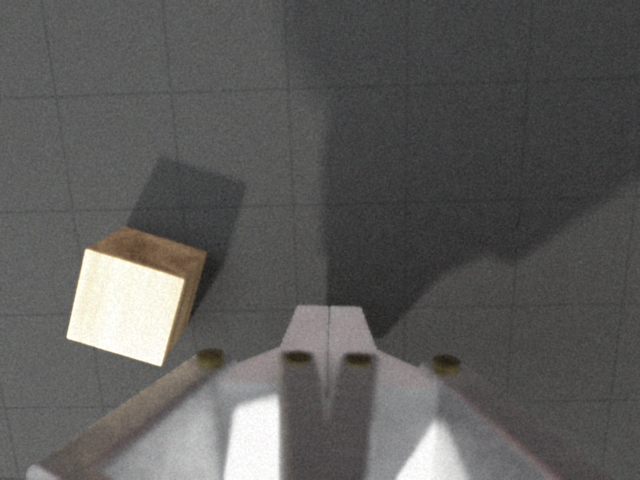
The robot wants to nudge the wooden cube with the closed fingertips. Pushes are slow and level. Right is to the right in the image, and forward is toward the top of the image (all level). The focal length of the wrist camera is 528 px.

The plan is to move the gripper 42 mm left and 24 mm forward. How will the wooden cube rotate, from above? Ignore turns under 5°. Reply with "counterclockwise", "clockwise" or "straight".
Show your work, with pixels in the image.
The push goes from [328, 353] to [141, 252].
In the image, it goes mostly left.
The center of mass is at [141, 292]. Projected to the push's height, it's at [138, 295].
The push's line passes above the center of mass.
Pushing left, above the center of mass, turns it counterclockwise.
Answer: counterclockwise

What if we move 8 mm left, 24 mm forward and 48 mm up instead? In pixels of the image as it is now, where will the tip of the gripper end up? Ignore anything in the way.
[266, 352]
